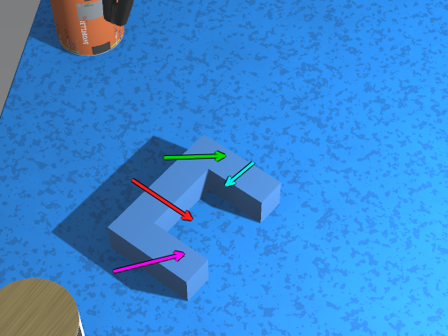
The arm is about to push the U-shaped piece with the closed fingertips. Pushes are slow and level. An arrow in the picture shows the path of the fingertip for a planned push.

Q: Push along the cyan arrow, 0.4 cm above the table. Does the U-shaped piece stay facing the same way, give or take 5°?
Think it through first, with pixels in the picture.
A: The push goes from (252, 163) to (226, 184).
In the picture, it goes mostly left.
The center of mass is at (188, 209). Projected to the push's height, it's at (188, 217).
The push's line passes through the center of mass.
Pushing left, through the center of mass, slides it with almost no turn.
Answer: Yes
